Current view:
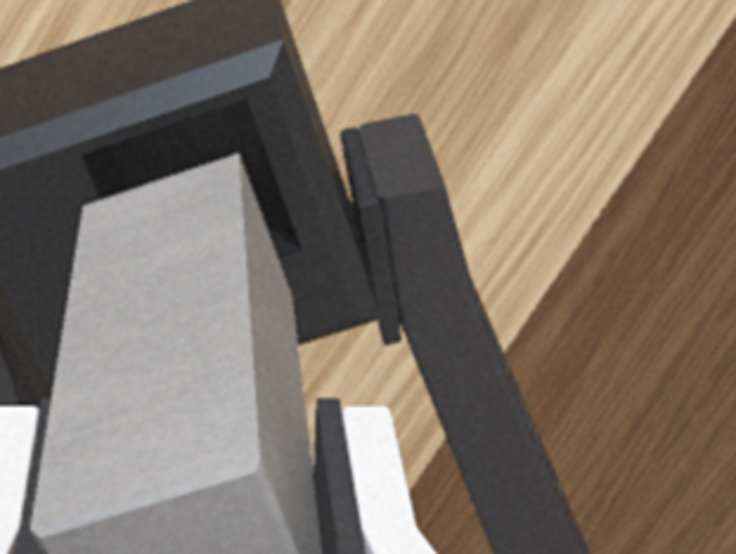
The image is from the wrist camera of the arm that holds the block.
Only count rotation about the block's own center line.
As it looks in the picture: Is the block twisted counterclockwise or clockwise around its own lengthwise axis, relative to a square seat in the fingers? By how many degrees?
Counterclockwise, 20°
